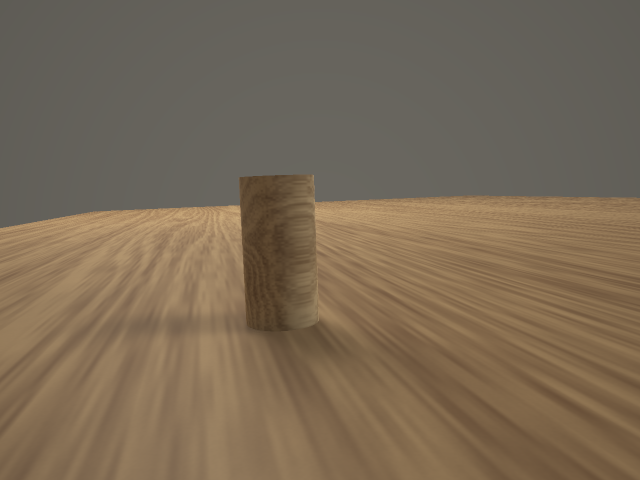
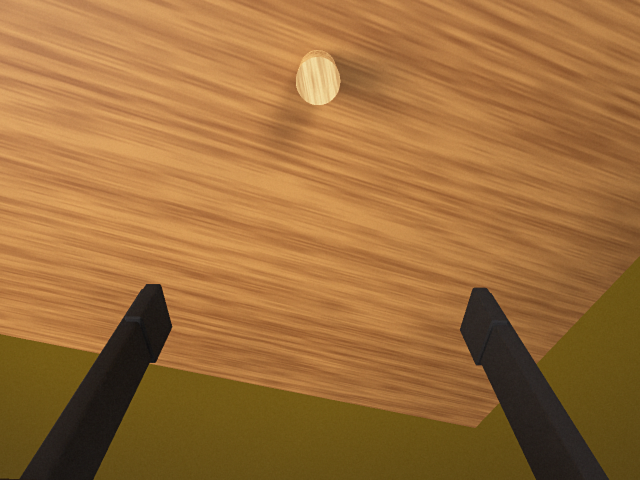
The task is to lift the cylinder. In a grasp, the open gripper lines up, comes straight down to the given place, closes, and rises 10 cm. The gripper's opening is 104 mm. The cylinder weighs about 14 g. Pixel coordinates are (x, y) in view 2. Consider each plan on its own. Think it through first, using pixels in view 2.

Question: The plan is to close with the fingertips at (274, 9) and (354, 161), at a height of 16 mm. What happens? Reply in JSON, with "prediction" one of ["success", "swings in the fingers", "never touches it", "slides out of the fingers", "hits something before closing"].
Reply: Way in: clear.
The fingers overlap it by 32 mm from their tips.
Width at the pads: 23 mm
Once gripped, the pads press on it head-on.
Weight: about 14 g
Center of mass: (317, 75), 6 mm horizontally from the middle of where it's gripped
The pads can hold that.
Answer: {"prediction": "success"}

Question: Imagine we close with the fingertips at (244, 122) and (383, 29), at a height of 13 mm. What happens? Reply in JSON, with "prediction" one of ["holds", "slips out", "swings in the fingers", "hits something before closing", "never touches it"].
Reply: Way in: clear.
The fingers overlap it by 35 mm from their tips.
Width at the pads: 24 mm
Once gripped, the pads press on it head-on.
Weight: about 14 g
Center of mass: (317, 75), 0 mm horizontally from the middle of where it's gripped
The pads can hold that.
Answer: {"prediction": "holds"}

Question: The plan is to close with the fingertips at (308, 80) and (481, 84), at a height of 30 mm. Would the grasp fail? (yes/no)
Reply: Way in: a finger hits the cylinder at (299, 68).
Answer: yes
